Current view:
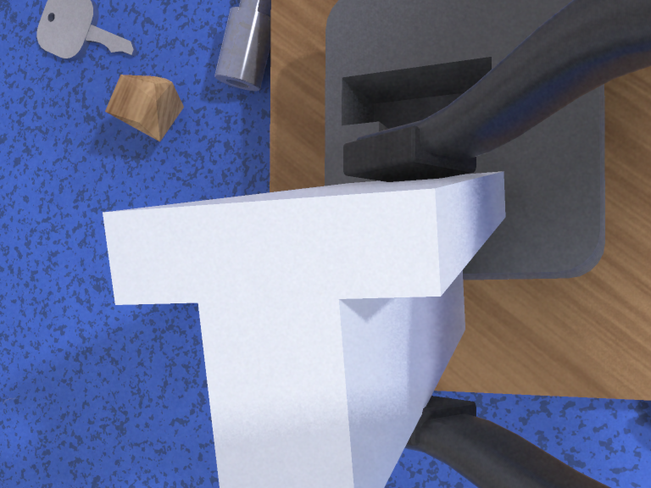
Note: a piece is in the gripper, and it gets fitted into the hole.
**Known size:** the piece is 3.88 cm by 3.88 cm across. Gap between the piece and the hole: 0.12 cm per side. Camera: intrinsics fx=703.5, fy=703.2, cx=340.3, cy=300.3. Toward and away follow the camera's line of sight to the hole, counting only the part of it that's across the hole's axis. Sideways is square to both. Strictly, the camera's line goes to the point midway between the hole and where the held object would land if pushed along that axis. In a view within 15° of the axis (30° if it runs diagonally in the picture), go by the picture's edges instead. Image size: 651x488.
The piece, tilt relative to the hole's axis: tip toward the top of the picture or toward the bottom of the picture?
Up
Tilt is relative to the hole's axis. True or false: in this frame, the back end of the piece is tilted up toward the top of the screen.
False
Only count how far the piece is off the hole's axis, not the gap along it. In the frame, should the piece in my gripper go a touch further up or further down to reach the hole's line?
up
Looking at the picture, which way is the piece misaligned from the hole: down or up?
Down
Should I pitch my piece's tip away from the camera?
No.
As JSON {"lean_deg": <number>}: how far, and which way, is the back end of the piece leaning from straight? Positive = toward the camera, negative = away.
{"lean_deg": 12}
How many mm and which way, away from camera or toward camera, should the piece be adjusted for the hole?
20 mm away from the camera.
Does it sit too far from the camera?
No.
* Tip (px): [428, 255]
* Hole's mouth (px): [413, 144]
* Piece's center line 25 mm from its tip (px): [409, 269]
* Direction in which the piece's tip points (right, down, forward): [0.28, -0.19, 0.94]
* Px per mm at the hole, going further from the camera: 3.5
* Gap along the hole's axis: 6 mm
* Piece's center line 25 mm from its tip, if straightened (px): [397, 245]
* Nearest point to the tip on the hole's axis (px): [406, 139]
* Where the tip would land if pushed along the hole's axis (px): [434, 257]
